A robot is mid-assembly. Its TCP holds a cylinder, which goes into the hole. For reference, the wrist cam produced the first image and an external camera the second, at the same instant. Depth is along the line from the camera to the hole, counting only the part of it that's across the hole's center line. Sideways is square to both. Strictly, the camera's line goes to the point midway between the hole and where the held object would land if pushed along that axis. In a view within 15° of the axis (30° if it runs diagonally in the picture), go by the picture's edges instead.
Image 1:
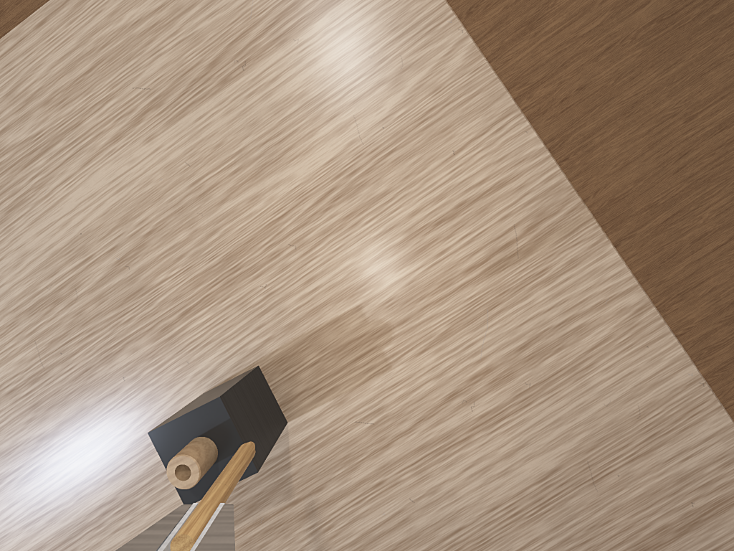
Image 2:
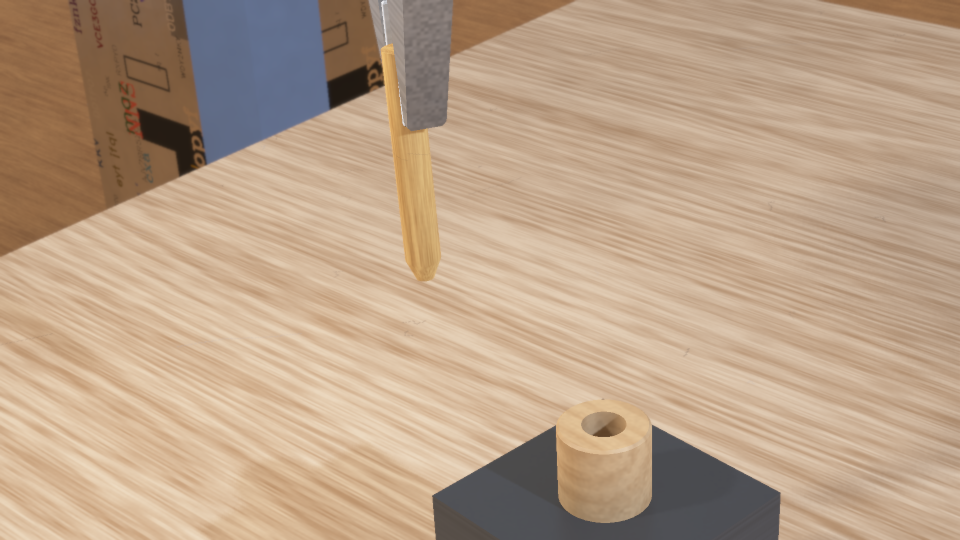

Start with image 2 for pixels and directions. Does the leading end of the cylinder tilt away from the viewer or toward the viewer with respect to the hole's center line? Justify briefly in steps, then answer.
If it were straight, the cylinder would be seen about 61° from end-on
It's seen about 64° from end-on
Its rear end leans 64 - 61 = 3° away from the viewer, so its leading end points toward the viewer
=> toward
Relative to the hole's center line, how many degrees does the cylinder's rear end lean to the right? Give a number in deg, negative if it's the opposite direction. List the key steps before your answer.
Leading end at (425, 277)
20 mm back along its center line: (412, 157)
If it were straight, that would be at (416, 159)
The difference has a component of 4.2 px to the left
At about 6.73 px/mm, that's 4.2 / 6.73 = 0.6 mm
Its rear end leans asin(0.6 / 20) = 2° that way, so its leading end points to the right
=> -2
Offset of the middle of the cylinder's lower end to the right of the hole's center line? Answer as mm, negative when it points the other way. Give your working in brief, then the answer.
Leading end at (425, 277), hole at (603, 424)
Gap along the axis ≈ 10.9 mm
Pushed straight in, it lands at (430, 337)
Its miss has a component of 168.7 px to the left
Scale that way ≈ 6.67 px/mm
Offset = 168.7 / 6.67 = 25.3 mm
=> -25.3
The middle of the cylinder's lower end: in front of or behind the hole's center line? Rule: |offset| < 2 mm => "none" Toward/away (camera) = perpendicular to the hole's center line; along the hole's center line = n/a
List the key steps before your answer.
Image 2: leading end at (425, 277), hole at (603, 424)
Image 1: leading end at (250, 445), hole at (182, 472)
Let g be the gap along the axis, d the offset away from image 2's camera, and s the offset to the right in image 2
s ≈ -25.3 mm
In image 2 it looks 22.8 mm out along the axis: 0.83 g + 0.56 d + 0.04 s = 22.8
In image 1 it looks 10.3 mm across the axis (right is positive): 0.87 d + 0.5 s = 10.3
Solving: g = 10.9 mm, d = 26.4 mm
=> behind
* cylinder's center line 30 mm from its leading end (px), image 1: (201, 519)
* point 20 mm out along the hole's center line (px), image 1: (140, 516)
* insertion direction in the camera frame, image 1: [0.05, -0.02, 1.00]
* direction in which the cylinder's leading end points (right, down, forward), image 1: [0.00, 0.00, 1.00]
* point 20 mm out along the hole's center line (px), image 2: (601, 302)
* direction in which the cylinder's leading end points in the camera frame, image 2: [0.08, 0.90, 0.44]
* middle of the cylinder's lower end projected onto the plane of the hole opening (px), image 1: (263, 428)
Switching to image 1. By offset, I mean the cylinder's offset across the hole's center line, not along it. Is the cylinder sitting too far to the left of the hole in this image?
No
